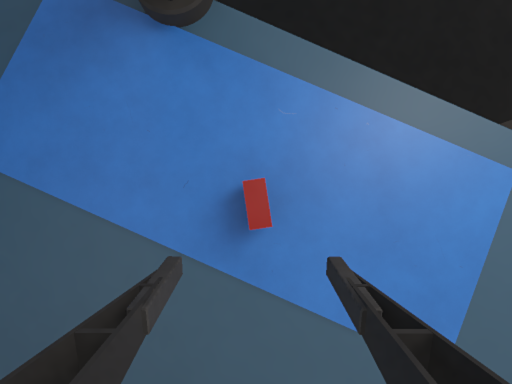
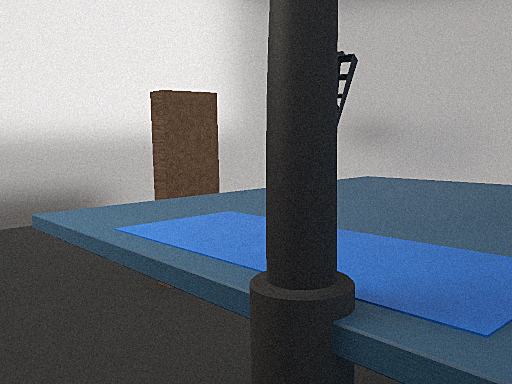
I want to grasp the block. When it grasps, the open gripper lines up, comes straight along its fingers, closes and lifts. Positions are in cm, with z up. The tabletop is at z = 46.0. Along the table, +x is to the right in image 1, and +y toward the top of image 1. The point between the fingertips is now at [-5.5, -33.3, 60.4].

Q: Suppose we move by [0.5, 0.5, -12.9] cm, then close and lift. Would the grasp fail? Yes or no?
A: Yes

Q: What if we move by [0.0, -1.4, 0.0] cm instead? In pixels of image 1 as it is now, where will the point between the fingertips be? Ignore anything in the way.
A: [254, 293]

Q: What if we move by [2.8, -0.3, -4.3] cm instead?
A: [295, 256]

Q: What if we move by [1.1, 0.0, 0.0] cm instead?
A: [276, 265]

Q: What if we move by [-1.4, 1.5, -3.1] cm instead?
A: [232, 231]
